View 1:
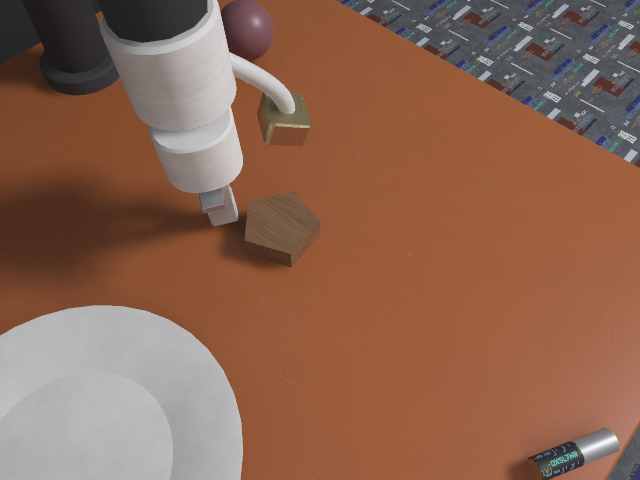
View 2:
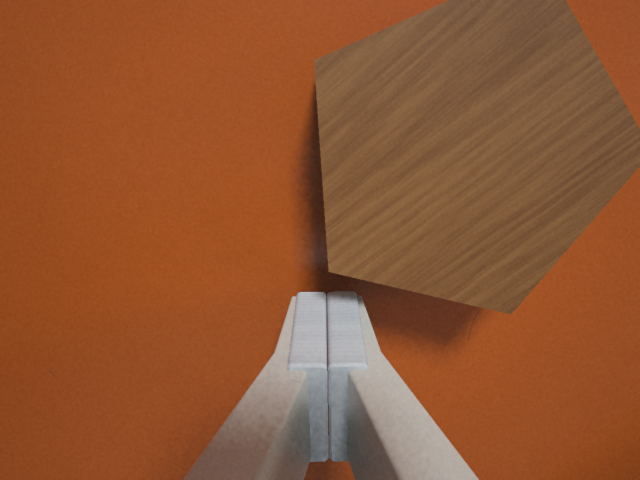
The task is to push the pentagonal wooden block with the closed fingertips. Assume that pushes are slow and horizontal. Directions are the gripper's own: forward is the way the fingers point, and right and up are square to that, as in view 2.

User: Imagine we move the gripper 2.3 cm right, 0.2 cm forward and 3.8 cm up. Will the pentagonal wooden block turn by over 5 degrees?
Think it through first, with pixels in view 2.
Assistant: The push goes from (327, 332) to (417, 198).
In view 2, it goes mostly up.
The center of mass is at (450, 158). Projected to the push's height, it's at (446, 157).
The push's line passes through the center of mass.
Pushing up, through the center of mass, slides it with almost no turn.
Answer: No

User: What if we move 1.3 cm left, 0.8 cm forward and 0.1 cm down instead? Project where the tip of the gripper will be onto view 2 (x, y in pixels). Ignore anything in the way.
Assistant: (282, 320)
